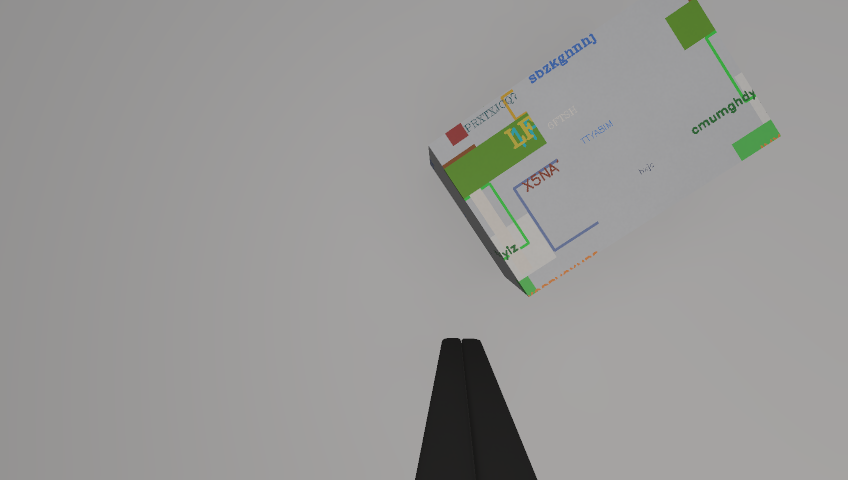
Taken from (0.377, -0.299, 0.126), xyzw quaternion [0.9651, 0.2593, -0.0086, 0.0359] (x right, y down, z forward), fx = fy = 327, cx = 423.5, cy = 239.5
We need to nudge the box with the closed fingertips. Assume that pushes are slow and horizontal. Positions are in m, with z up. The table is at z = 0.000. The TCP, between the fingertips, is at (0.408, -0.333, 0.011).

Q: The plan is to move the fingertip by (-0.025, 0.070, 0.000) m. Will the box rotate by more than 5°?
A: Yes.

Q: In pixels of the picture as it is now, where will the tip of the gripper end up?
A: (502, 138)

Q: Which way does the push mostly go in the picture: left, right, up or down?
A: up

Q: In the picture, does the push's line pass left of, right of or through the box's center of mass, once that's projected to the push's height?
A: Left of it
